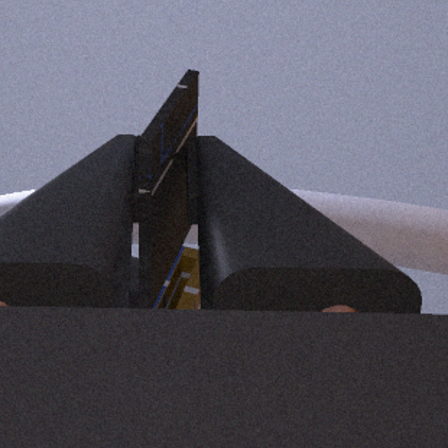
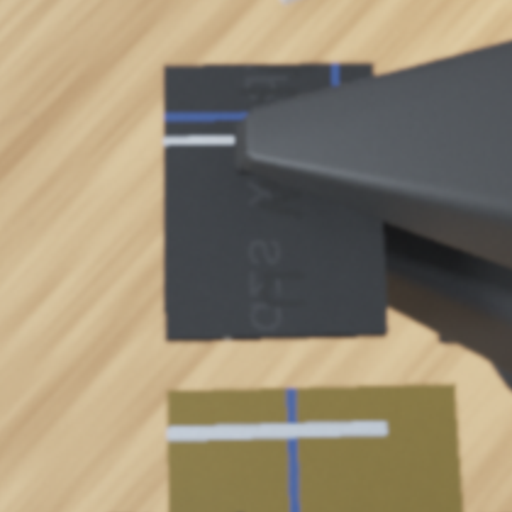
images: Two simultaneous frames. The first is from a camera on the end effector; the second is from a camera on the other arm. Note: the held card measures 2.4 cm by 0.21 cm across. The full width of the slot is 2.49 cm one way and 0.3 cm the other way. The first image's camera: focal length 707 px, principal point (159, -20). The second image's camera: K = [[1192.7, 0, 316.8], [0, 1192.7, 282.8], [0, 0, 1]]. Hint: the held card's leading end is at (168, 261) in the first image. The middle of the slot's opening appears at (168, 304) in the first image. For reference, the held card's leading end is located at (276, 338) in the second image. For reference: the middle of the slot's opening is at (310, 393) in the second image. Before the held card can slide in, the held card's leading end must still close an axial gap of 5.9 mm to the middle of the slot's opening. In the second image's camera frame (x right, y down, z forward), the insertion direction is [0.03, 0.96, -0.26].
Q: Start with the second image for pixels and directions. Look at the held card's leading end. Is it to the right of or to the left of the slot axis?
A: Left

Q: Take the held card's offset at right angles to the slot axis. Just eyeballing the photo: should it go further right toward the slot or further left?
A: It should go further right.

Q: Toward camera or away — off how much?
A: 1 mm toward the camera.

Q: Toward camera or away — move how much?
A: 1 mm away from the camera.

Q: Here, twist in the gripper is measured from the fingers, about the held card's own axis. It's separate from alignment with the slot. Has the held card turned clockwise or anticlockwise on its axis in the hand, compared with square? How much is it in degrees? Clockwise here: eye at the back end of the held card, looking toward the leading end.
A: Clockwise, 18.7 degrees
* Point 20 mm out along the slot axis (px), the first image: (170, 208)
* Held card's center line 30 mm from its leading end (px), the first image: (171, 111)
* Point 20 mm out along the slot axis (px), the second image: (304, 217)
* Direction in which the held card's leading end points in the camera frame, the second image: [0.04, 0.96, -0.26]
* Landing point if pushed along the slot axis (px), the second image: (278, 392)
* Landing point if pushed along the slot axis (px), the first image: (168, 288)
